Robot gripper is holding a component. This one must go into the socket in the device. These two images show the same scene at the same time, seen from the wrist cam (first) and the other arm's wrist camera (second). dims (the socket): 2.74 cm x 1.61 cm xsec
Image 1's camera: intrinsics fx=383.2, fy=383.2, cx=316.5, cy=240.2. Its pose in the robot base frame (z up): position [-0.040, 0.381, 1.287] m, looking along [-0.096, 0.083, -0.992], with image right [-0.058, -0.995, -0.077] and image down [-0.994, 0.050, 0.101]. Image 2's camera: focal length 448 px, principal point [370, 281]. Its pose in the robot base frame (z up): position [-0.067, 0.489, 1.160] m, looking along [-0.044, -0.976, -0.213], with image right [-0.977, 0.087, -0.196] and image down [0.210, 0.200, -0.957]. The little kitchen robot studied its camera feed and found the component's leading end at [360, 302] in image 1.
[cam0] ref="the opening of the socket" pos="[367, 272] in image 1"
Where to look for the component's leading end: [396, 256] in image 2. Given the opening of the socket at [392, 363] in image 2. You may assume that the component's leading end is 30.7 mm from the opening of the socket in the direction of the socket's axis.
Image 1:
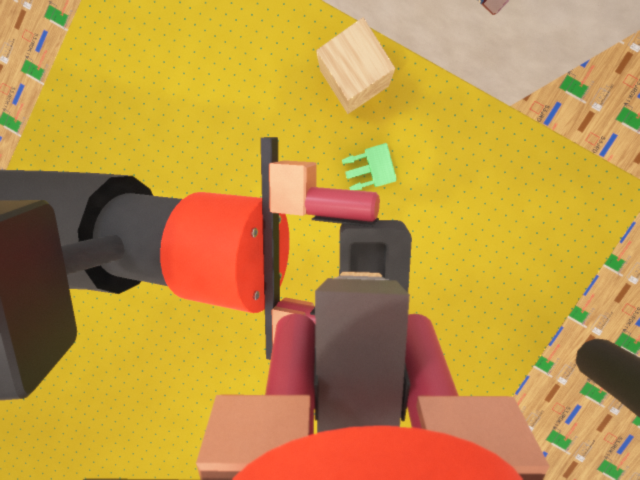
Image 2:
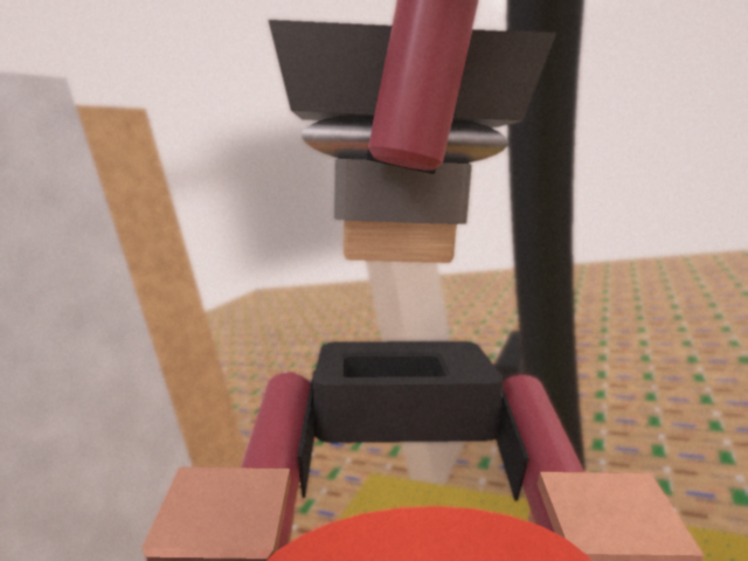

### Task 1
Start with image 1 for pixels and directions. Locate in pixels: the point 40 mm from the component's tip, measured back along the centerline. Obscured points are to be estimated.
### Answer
[359, 368]
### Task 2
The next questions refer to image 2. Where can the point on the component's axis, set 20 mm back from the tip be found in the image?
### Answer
[400, 174]
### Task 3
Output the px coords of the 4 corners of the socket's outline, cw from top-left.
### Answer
[343, 353], [437, 352], [447, 375], [341, 375]
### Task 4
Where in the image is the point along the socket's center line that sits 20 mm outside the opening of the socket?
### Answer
[393, 293]
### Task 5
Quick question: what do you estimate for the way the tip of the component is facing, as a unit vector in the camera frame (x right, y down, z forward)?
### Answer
[-0.04, 0.97, 0.25]
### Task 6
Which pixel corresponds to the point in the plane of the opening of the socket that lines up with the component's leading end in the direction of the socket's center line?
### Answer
[394, 370]
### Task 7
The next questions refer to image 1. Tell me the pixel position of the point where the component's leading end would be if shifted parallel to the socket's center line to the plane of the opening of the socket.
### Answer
[357, 272]
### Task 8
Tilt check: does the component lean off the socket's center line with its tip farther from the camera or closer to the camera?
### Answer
closer
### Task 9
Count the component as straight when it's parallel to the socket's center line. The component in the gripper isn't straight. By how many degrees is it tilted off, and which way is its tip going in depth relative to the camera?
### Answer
2°, tip toward the camera
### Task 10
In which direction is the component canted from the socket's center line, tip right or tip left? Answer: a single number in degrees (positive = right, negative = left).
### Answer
3
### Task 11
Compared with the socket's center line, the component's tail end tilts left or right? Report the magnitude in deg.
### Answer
left, 3 deg
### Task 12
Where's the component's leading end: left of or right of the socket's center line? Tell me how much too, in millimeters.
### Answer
left, 4.8 mm
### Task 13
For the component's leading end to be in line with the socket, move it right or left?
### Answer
right
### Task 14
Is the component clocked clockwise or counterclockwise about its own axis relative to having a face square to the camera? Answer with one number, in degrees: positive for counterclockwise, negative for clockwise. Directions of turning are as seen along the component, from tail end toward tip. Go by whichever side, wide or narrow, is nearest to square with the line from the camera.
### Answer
-1
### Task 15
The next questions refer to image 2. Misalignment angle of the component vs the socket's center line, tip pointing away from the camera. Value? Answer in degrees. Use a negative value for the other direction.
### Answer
3
